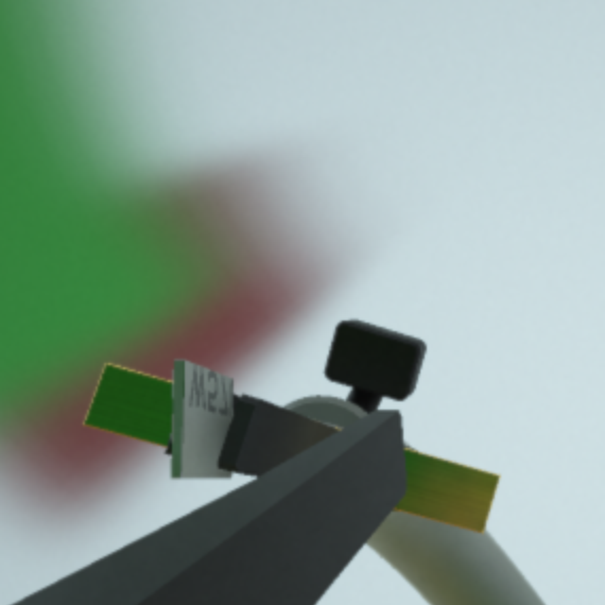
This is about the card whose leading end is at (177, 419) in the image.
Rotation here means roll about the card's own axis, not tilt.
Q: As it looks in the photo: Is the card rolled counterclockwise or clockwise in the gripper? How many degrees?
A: 16° counterclockwise
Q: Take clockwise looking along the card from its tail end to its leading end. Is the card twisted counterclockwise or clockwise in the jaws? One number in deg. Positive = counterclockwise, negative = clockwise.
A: -16
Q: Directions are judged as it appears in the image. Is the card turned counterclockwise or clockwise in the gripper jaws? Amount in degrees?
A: 16° counterclockwise
